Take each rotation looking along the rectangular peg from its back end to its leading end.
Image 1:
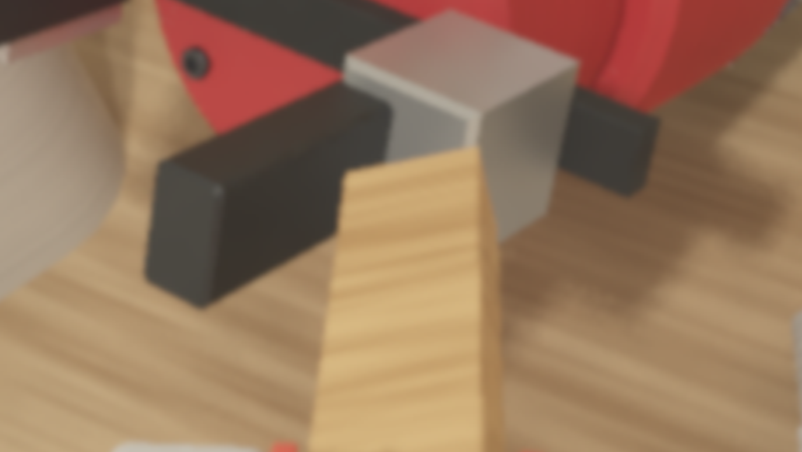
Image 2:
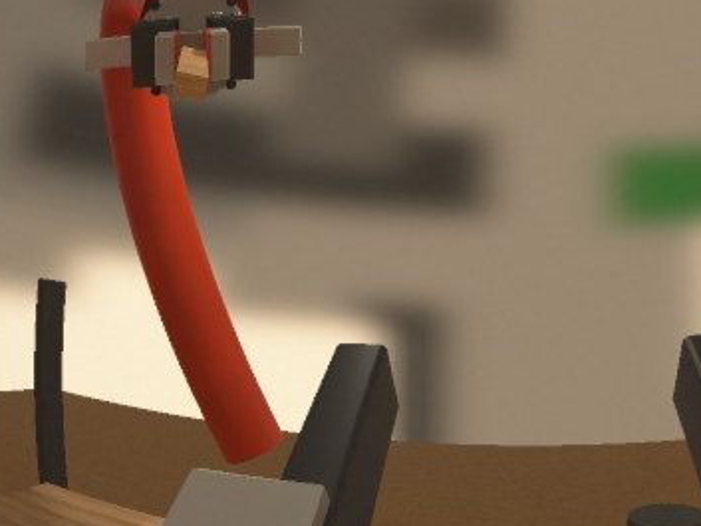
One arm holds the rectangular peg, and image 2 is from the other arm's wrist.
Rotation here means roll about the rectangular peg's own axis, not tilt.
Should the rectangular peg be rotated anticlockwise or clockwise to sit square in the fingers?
Clockwise

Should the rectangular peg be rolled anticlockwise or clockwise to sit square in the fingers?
Clockwise
